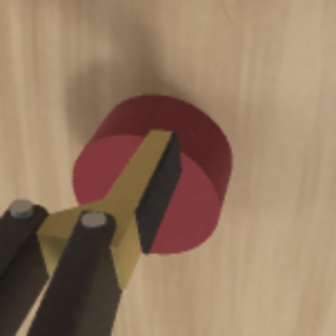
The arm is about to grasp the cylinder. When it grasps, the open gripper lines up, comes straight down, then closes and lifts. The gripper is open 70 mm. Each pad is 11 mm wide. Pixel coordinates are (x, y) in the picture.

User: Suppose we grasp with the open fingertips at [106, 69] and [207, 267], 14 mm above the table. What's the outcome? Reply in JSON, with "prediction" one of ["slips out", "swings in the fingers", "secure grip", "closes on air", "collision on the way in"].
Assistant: {"prediction": "secure grip"}
